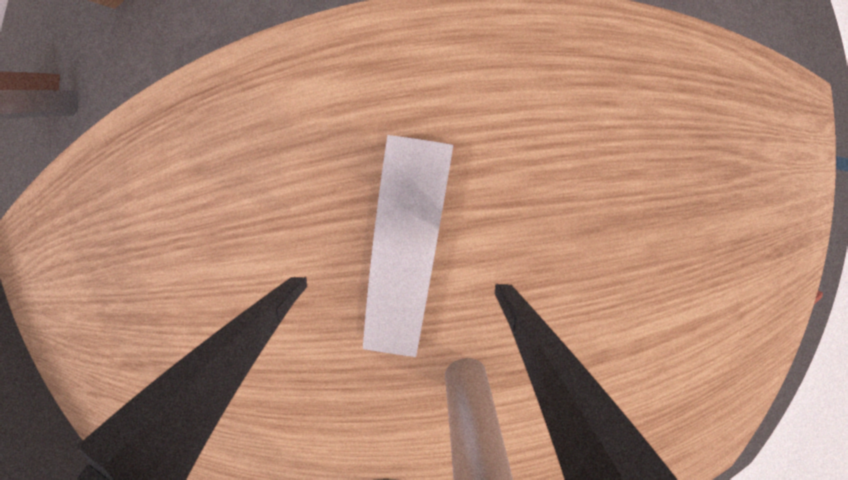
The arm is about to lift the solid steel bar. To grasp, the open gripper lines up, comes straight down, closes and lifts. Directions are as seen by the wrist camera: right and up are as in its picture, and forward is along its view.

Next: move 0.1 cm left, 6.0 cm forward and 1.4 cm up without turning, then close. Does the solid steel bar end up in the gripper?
Yes
